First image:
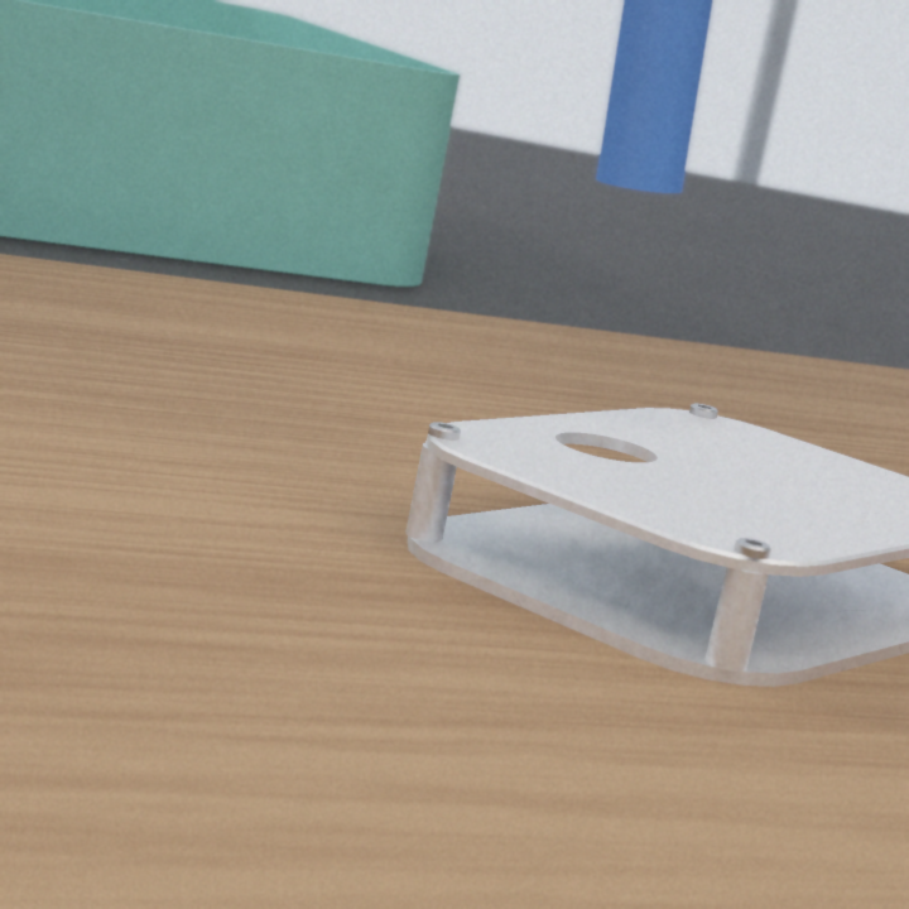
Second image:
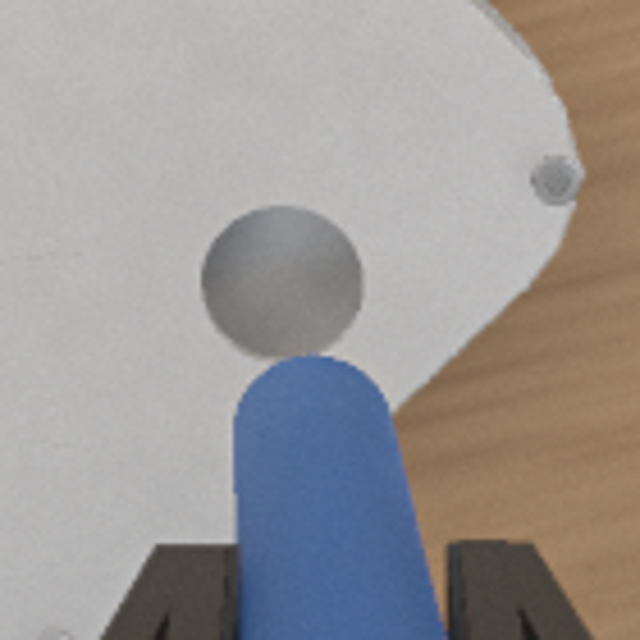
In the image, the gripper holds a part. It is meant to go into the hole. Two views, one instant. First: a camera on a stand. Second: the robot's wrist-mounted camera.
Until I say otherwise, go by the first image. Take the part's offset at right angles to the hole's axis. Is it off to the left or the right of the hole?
left
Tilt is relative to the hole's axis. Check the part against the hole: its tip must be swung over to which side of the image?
Left
